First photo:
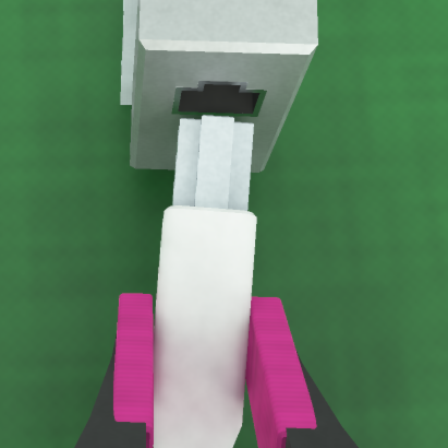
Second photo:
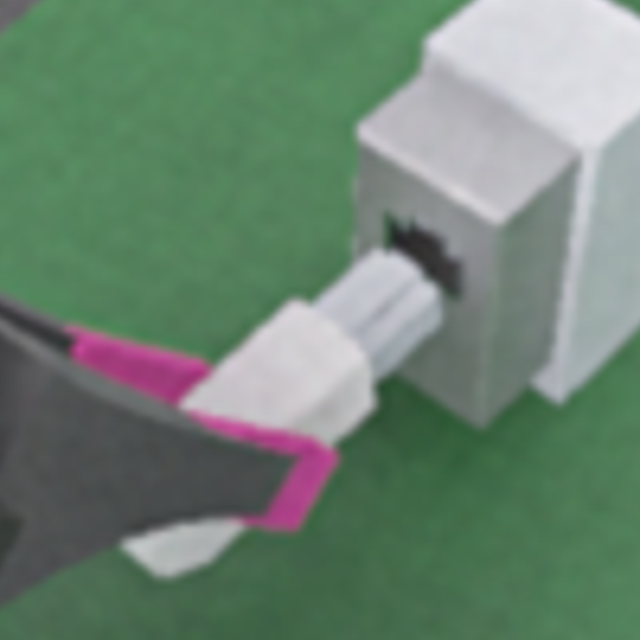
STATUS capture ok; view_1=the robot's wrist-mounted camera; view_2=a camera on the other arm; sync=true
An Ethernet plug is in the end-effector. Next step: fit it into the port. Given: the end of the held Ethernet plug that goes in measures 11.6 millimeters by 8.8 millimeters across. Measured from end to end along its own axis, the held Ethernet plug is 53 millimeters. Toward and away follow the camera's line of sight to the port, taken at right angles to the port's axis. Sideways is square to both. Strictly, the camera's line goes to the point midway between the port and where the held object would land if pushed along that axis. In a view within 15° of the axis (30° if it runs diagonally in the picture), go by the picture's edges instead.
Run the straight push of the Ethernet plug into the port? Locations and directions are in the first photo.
No. Swing the Ethernet plug's tail end 4 degrees right and 8 degrees towards the camera, pivoting on its tip. Move the Ethernet plug 3.1 mm towards the camera. Then slide it straight in.
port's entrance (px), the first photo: (217, 102)
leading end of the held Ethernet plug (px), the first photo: (215, 126)
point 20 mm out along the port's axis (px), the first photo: (217, 221)
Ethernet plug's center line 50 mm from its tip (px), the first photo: (191, 438)
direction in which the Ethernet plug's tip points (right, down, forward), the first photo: [0.09, -0.99, 0.11]
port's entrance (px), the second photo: (423, 257)
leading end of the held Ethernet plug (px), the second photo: (410, 283)
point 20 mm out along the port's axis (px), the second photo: (329, 341)
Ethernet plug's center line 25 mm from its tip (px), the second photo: (284, 399)
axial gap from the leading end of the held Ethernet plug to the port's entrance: 2.7 mm
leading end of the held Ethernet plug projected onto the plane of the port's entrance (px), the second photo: (422, 272)
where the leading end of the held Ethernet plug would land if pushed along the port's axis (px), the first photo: (215, 111)

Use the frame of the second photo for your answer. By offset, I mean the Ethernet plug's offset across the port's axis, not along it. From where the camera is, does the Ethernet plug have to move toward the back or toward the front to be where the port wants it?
front

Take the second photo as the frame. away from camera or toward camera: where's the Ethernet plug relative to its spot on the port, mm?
away from camera, 2.8 mm

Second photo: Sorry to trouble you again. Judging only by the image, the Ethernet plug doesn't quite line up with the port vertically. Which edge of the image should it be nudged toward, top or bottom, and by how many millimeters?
Top, 1.4 mm
